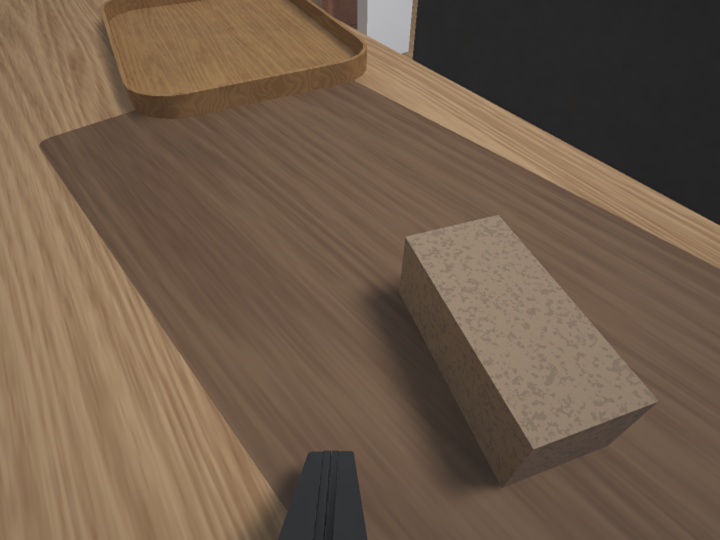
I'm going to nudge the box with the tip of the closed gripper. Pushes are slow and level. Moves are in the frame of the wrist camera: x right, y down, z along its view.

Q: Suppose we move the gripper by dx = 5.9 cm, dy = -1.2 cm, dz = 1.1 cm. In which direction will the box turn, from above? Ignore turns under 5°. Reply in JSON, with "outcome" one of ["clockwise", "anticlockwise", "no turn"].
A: {"outcome": "anticlockwise"}

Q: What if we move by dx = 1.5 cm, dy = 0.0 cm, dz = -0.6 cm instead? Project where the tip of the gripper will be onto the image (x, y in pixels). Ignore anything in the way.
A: (383, 466)

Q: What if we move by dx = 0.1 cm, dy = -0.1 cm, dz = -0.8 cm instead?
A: (333, 466)

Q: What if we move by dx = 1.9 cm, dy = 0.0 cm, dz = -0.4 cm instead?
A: (396, 463)

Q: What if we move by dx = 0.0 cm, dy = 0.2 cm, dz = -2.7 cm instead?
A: (323, 516)
